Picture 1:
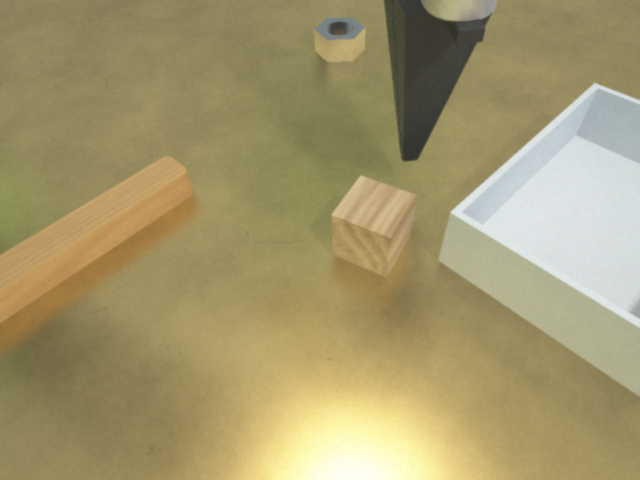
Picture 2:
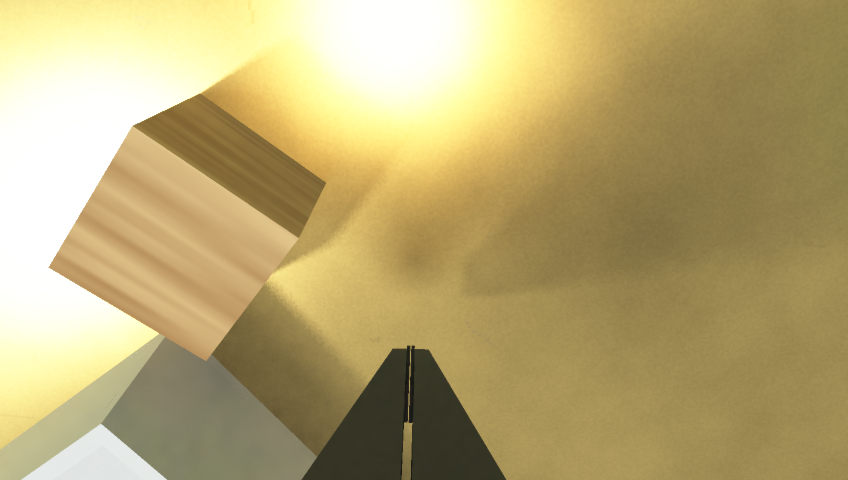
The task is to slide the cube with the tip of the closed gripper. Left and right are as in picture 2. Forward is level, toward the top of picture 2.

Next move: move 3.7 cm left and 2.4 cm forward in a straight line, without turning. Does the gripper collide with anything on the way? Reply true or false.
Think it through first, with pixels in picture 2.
Path of the gripper's tip: (410, 363) to (231, 267)
Height above the table: 2.5 cm to 2.5 cm
After 2.9 cm, a finger hits the cube at (252, 298).
Answer: true
